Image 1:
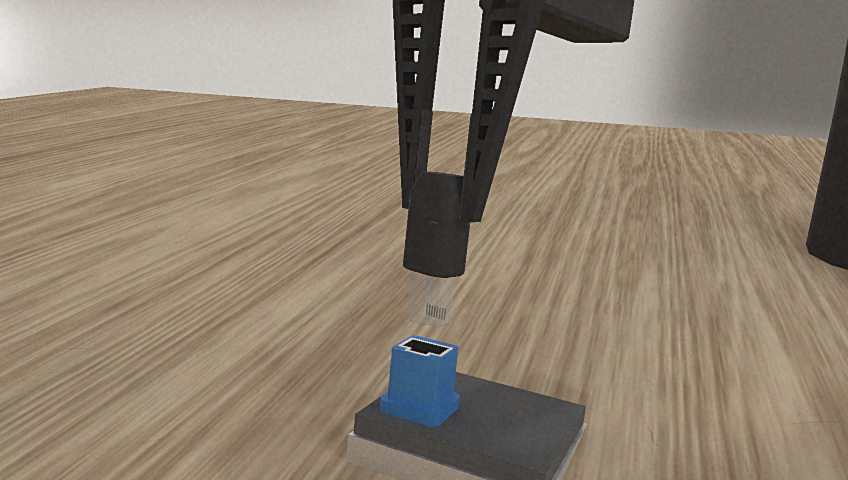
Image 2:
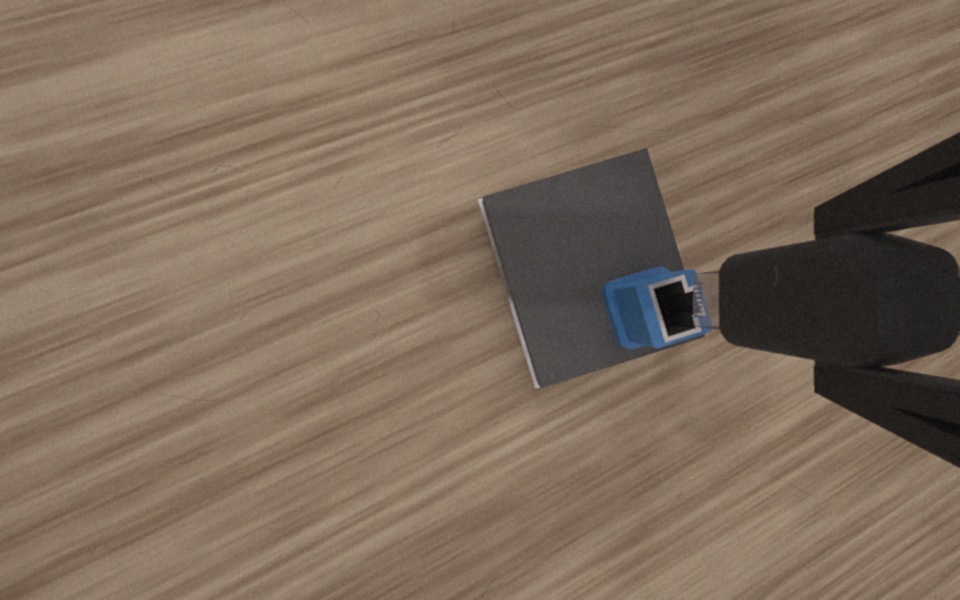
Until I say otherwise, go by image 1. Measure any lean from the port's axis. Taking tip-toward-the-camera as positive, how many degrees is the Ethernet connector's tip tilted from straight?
2 degrees
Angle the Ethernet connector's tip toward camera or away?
away
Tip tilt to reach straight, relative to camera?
2° away from the camera.
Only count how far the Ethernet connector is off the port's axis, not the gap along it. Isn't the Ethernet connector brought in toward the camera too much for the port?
Yes
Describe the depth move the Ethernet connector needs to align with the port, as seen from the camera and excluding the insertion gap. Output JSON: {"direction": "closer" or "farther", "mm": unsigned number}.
{"direction": "farther", "mm": 3.2}
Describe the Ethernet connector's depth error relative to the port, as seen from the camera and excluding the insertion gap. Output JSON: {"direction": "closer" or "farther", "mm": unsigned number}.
{"direction": "closer", "mm": 3.2}
